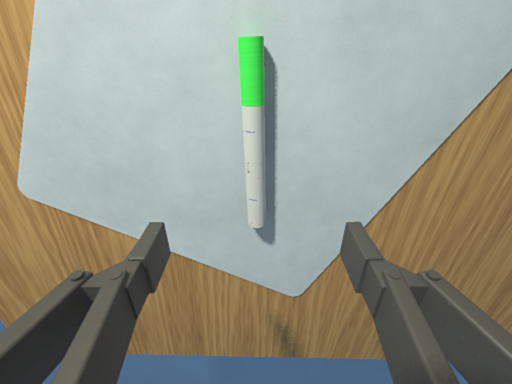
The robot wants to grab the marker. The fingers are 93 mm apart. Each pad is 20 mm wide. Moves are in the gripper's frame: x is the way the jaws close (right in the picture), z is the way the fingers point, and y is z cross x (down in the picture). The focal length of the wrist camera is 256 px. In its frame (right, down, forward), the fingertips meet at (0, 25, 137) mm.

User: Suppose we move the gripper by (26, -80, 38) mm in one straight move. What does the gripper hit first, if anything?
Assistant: Nothing

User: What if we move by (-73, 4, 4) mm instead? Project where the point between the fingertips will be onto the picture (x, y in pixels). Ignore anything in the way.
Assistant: (123, 240)

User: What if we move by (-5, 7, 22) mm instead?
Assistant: (247, 225)

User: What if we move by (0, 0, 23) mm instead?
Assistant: (255, 213)

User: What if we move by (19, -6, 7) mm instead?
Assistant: (289, 221)

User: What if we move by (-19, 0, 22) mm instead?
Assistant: (223, 215)

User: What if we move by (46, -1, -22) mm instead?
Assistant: (356, 268)

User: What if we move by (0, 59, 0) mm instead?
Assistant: (255, 310)
